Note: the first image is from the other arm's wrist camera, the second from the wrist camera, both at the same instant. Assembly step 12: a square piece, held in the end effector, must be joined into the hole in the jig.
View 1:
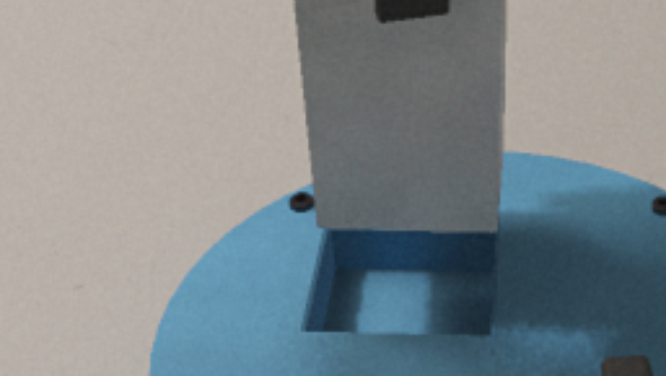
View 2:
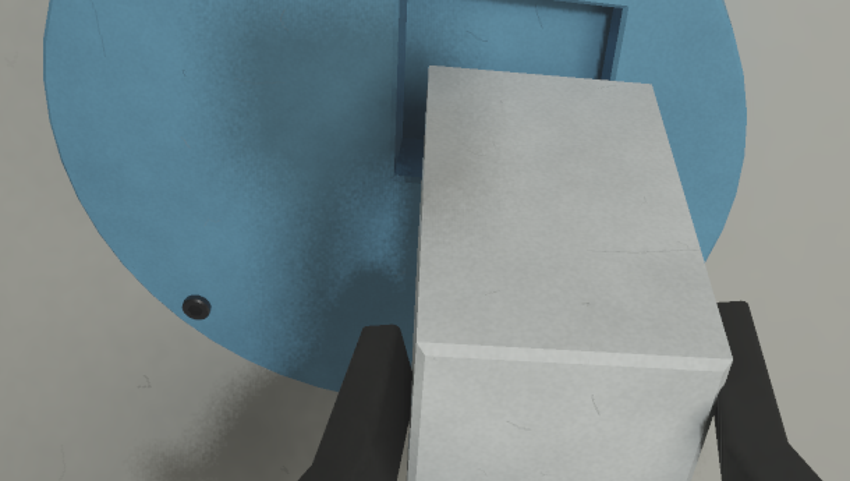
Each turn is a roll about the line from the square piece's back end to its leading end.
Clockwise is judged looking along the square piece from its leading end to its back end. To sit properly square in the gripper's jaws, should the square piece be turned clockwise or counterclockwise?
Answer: clockwise

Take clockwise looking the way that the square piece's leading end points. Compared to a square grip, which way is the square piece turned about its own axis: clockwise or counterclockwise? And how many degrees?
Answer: 15° clockwise
